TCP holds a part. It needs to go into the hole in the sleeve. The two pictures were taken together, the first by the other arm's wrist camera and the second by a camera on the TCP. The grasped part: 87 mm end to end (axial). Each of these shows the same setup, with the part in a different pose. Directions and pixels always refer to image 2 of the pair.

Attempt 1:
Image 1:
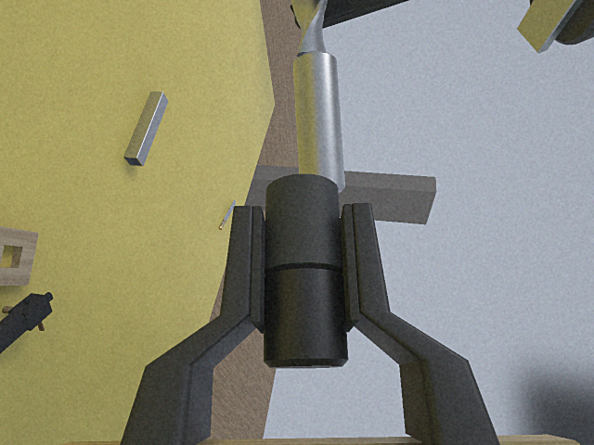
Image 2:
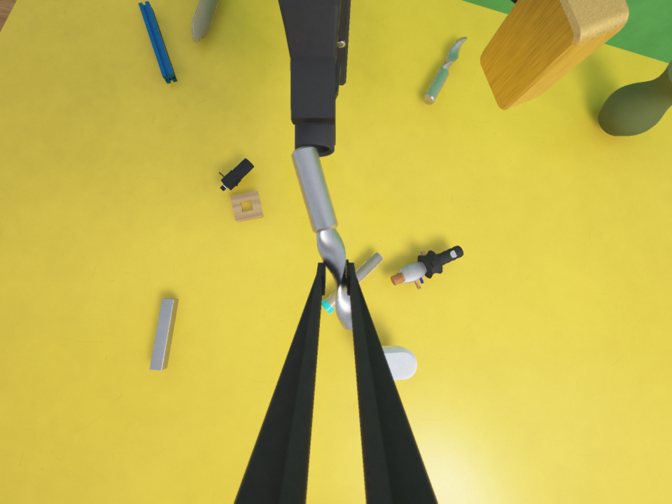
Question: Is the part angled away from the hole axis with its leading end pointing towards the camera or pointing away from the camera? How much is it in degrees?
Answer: towards, 1°
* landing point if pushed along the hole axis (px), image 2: (303, 146)
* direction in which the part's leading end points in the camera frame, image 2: [-0.27, -0.96, -0.03]

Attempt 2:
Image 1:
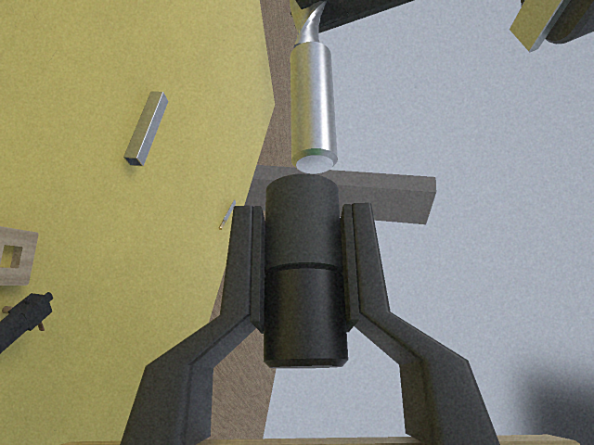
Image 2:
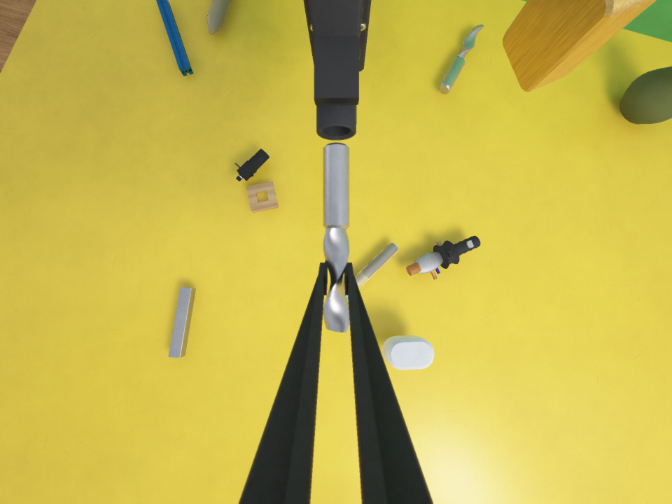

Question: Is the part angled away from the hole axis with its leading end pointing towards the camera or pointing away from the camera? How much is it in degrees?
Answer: 0°
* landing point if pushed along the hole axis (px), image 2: (336, 130)
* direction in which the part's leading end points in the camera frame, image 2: [0.00, -1.00, 0.00]
